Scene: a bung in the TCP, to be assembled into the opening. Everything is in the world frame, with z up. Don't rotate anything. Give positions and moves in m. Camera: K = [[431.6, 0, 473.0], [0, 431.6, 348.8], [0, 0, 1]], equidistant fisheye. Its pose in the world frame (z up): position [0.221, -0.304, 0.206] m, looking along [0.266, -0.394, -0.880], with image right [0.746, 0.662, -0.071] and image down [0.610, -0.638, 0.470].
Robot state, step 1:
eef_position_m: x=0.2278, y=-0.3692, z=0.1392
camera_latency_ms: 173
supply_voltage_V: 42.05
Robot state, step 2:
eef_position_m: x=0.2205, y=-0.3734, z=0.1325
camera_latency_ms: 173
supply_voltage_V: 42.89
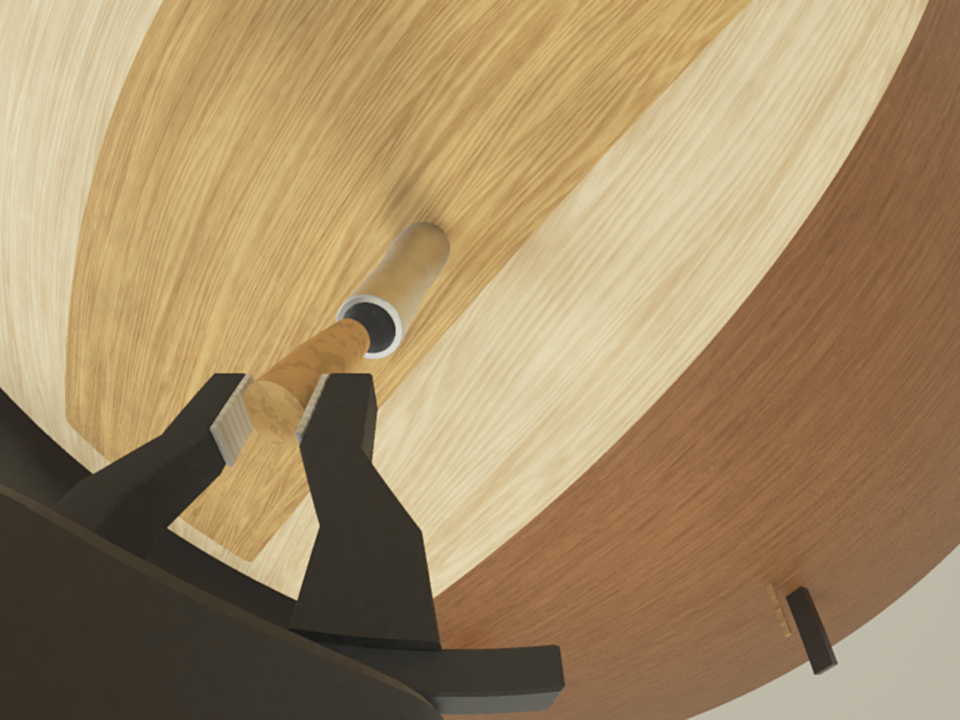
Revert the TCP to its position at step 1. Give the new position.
x=0.2278, y=-0.3692, z=0.1392
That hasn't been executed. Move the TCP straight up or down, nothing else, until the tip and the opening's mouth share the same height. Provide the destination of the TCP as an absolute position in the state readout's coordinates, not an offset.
x=0.2205, y=-0.3734, z=0.1257
